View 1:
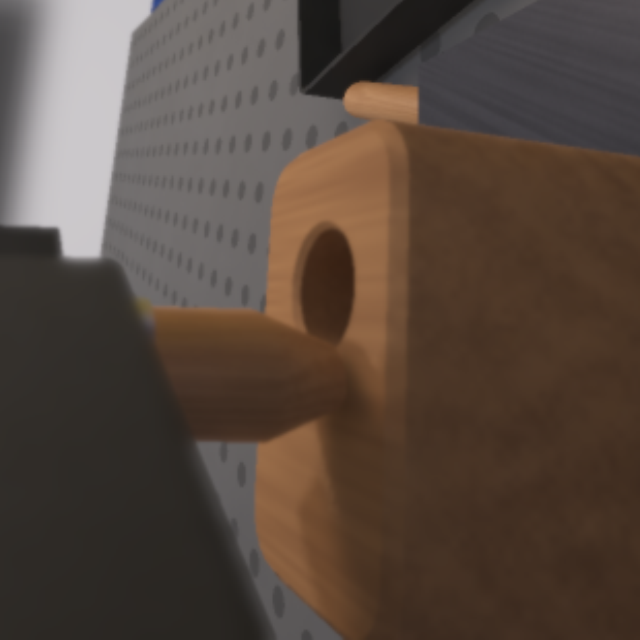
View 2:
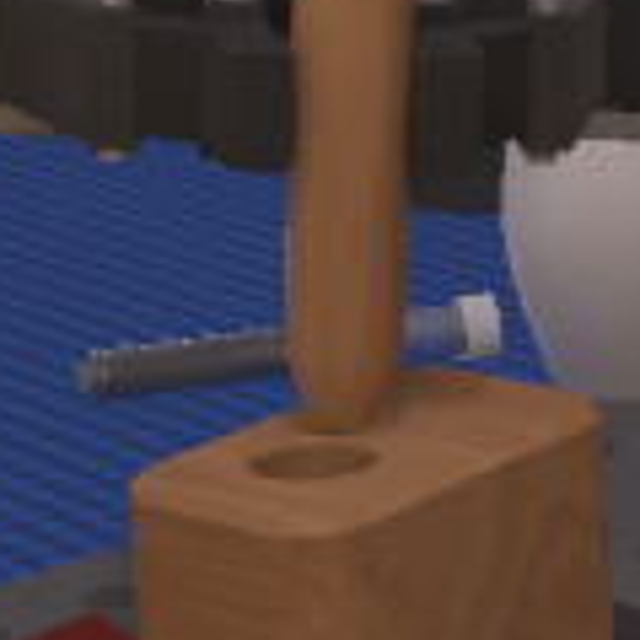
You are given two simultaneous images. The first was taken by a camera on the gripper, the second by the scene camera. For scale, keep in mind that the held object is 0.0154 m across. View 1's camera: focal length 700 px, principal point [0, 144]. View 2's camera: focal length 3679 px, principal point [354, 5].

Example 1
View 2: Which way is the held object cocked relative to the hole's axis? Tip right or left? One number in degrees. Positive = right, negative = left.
-5

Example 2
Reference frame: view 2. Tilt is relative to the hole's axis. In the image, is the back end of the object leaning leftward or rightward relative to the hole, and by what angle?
Rightward, 5°

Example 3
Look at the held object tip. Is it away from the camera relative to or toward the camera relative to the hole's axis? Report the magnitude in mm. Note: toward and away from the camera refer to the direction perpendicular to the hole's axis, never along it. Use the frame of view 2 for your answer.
away, 11.3 mm

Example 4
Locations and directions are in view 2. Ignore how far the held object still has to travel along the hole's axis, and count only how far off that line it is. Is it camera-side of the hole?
No.

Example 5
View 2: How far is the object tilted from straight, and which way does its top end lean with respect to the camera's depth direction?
4 degrees, top end away from the camera

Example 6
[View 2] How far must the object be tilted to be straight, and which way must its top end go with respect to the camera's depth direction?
4 degrees, top end toward the camera

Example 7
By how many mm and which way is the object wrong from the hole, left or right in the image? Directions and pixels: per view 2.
3.9 mm right
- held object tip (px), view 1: [331, 376]
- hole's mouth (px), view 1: [320, 287]
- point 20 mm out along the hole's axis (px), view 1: [170, 265]
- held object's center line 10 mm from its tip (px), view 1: [249, 374]
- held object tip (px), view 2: [341, 422]
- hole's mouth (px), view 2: [313, 457]
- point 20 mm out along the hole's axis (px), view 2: [302, 303]
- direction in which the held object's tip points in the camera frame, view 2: [-0.03, 0.99, 0.13]
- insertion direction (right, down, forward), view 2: [0.07, 0.98, 0.20]
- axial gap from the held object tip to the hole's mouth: 0.6 mm
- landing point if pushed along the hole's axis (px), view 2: [342, 427]
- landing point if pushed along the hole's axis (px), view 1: [336, 377]
